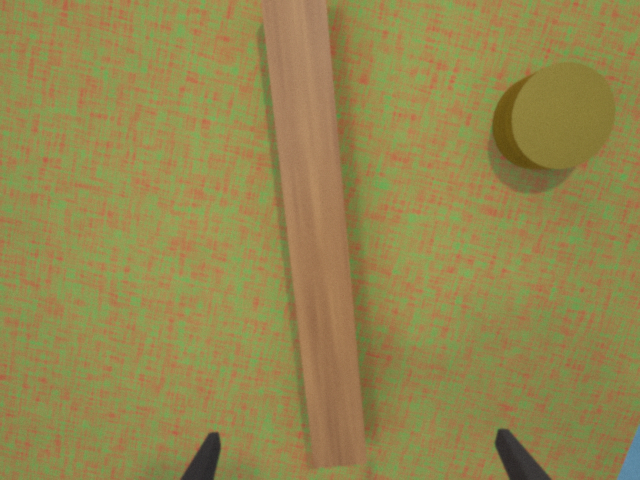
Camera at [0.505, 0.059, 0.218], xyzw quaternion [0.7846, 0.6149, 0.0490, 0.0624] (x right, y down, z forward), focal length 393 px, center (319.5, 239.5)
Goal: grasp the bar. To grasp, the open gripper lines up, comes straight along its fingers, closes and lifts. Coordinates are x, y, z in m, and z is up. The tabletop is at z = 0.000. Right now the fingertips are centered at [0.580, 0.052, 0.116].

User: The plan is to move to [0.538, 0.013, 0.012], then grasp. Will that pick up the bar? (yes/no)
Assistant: no

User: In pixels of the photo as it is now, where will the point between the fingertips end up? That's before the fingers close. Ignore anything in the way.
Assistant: [250, 257]

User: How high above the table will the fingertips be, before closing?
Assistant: 0.012 m

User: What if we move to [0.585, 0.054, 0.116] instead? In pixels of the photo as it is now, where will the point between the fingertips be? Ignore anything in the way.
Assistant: [369, 454]

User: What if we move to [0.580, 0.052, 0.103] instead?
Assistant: [354, 410]

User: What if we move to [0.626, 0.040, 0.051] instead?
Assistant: [341, 438]
